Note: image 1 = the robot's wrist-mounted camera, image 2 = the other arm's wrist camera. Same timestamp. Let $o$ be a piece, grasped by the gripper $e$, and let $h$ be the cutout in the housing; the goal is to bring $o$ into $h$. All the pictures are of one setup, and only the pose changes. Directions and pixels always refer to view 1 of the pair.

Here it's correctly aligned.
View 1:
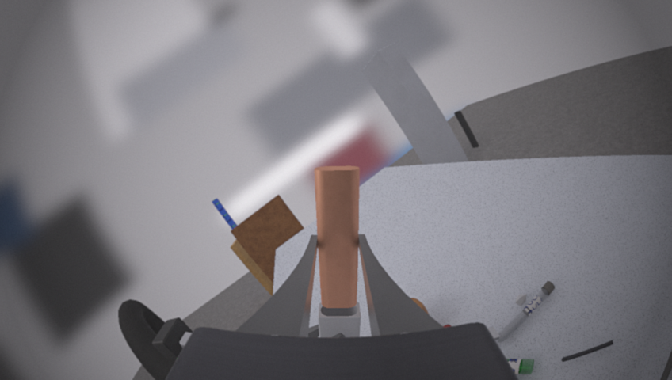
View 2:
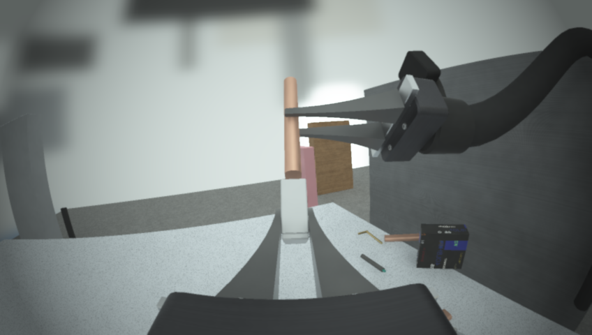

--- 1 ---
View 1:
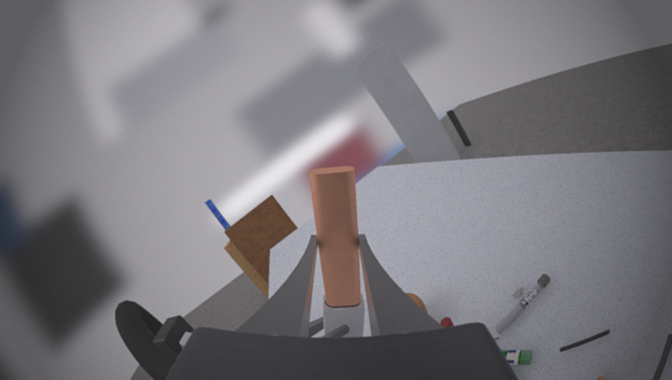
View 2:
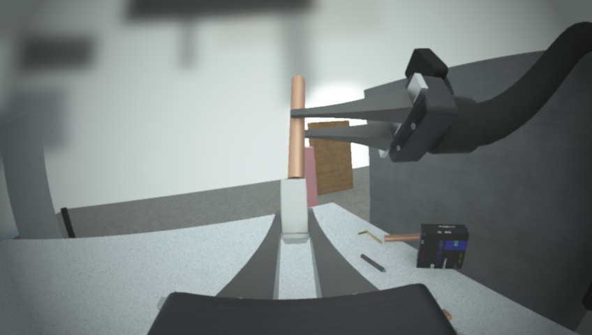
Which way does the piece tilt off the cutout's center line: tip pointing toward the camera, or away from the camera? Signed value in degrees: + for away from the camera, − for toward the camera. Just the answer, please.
3

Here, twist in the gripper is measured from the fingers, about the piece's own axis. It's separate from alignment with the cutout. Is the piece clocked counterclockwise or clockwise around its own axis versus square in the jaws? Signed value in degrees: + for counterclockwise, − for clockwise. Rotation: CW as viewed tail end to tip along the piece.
0

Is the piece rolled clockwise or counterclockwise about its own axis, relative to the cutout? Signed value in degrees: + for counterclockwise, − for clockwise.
-2

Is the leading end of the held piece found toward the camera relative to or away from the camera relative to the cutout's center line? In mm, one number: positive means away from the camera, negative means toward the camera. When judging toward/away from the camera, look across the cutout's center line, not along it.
-2
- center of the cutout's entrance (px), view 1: (343, 301)

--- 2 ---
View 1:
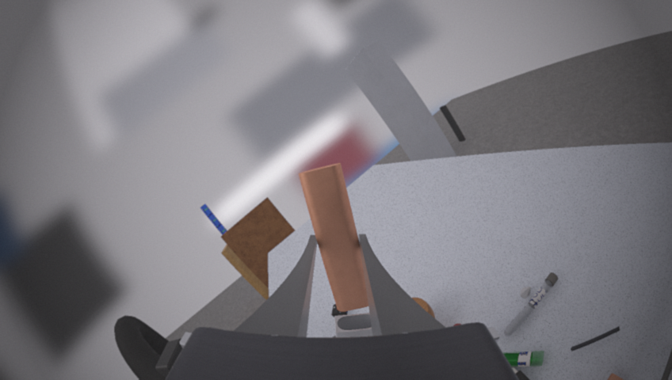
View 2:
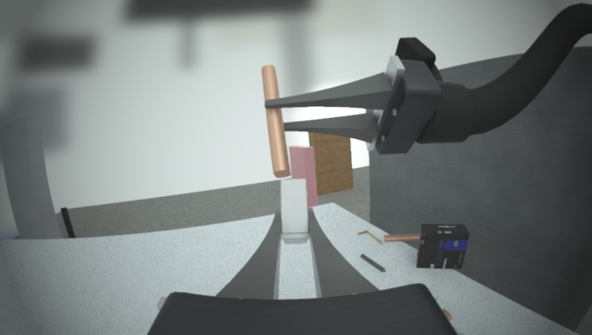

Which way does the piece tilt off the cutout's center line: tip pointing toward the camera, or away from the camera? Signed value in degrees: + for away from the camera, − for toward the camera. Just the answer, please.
-5

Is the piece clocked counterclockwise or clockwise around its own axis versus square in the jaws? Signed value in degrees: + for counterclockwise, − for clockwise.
-1

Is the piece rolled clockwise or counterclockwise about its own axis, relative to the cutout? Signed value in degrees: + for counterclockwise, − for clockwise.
-4

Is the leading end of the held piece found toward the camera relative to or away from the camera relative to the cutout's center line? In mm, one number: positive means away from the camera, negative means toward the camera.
8
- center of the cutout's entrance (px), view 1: (356, 322)

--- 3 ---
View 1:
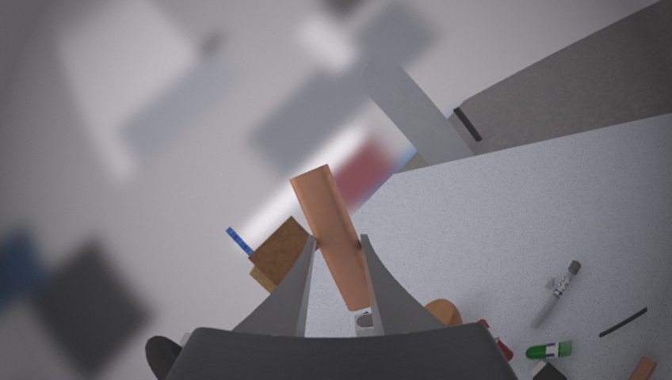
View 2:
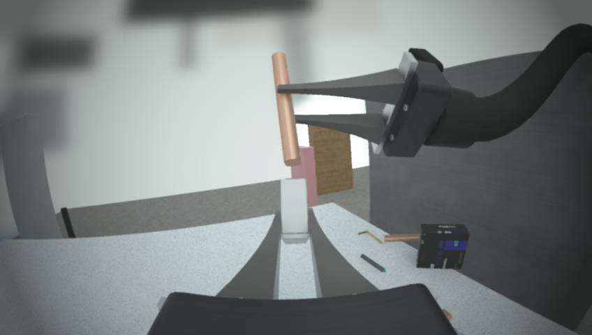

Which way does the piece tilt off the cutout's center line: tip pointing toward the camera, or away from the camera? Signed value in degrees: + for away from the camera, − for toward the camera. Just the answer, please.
-5

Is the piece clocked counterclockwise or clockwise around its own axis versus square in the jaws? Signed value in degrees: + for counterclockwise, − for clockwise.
-7

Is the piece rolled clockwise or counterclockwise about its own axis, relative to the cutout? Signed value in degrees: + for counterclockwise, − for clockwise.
-5

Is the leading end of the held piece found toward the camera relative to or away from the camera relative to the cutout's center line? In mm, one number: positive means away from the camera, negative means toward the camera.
0
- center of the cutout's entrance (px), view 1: (375, 319)

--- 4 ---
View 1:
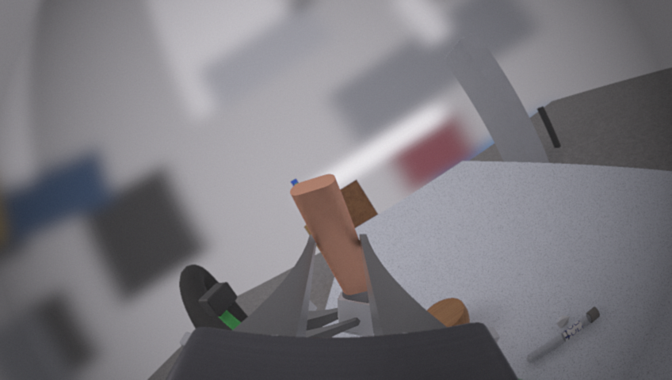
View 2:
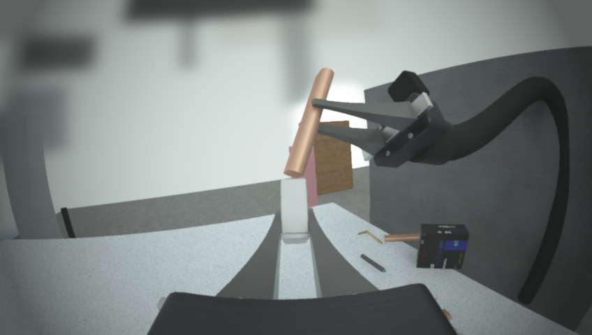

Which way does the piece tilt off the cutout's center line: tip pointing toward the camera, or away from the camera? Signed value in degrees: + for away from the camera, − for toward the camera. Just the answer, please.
16

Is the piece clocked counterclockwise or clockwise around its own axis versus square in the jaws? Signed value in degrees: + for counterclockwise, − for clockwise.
3

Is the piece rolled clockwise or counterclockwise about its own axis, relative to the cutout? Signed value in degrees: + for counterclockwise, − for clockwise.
19

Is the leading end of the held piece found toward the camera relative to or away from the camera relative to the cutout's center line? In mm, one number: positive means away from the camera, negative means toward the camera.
0
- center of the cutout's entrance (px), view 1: (358, 295)
